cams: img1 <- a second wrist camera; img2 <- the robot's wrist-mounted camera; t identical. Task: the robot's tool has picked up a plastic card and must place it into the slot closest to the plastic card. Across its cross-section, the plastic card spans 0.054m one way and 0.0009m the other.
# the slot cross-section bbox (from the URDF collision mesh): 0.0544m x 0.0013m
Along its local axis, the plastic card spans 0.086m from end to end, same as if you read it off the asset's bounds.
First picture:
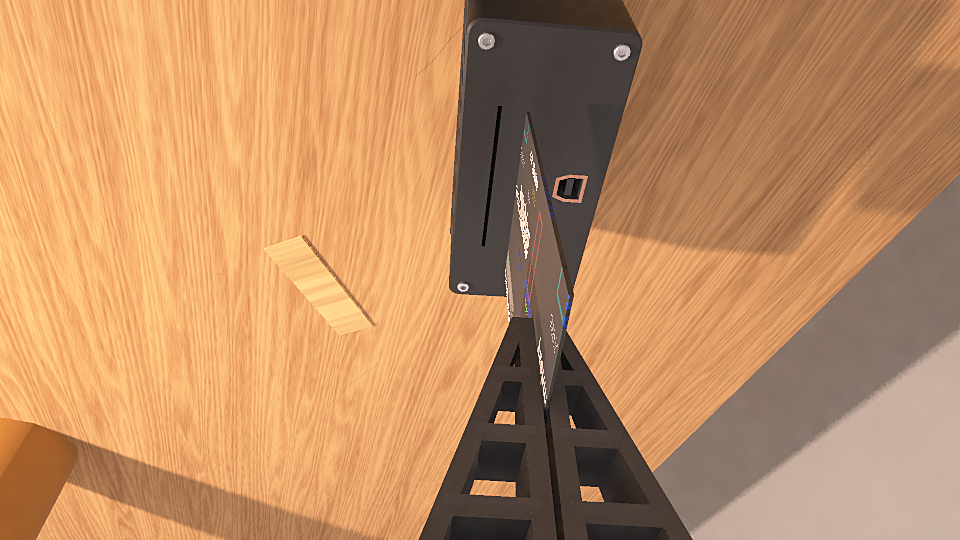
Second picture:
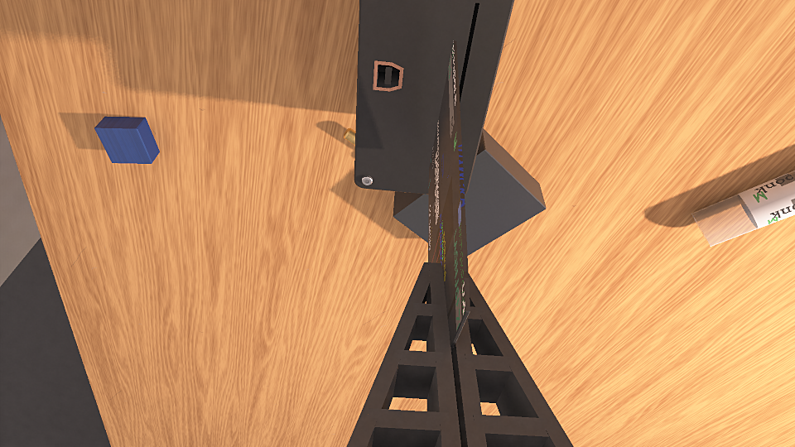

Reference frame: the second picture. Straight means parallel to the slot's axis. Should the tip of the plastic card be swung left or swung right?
It should be swung left.
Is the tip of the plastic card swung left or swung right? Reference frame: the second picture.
It's swung right.
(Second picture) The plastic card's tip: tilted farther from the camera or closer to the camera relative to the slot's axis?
Closer
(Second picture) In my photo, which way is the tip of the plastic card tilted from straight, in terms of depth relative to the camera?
Toward the camera
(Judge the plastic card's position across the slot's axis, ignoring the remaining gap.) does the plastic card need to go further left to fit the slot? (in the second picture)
no
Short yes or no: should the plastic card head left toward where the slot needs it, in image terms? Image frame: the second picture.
No
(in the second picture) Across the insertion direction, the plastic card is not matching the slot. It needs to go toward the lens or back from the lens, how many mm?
Toward the lens, 2.5 mm.
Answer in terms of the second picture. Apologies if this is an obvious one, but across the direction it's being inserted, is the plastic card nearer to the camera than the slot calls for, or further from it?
further
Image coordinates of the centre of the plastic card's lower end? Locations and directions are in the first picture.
[516, 199]
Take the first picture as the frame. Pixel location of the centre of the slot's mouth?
[490, 183]
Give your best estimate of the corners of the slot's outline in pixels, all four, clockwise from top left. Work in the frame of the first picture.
[497, 108], [502, 109], [485, 244], [481, 244]
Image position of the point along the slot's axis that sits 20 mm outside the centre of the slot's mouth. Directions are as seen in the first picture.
[492, 222]
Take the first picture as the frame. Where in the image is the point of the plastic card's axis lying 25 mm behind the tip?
[521, 241]
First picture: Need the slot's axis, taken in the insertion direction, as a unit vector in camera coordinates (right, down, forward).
[0.00, -0.70, 0.72]
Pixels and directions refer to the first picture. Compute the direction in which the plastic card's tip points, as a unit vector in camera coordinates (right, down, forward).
[-0.01, -0.56, 0.83]
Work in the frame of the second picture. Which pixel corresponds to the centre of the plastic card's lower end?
[440, 113]
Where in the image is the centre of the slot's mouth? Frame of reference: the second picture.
[461, 84]
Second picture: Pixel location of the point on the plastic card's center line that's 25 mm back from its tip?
[441, 168]
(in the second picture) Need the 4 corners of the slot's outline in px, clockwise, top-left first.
[474, 6], [478, 6], [451, 147], [447, 146]
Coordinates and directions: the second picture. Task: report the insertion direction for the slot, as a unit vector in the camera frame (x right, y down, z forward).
[0.04, -0.69, 0.72]
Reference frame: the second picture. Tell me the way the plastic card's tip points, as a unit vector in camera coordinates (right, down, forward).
[0.05, -0.81, 0.59]
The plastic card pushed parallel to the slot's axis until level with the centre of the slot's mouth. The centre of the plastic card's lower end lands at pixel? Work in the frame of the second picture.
[439, 93]
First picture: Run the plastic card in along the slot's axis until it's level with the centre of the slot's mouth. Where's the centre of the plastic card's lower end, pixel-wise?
[514, 173]
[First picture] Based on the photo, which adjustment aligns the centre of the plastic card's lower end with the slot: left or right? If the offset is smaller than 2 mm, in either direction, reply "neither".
Left
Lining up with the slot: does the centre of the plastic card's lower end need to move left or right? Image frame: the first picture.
Left
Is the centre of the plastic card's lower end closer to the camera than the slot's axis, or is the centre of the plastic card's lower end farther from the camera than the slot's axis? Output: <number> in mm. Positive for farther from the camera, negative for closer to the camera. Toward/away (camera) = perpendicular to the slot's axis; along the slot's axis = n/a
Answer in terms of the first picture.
-3.1
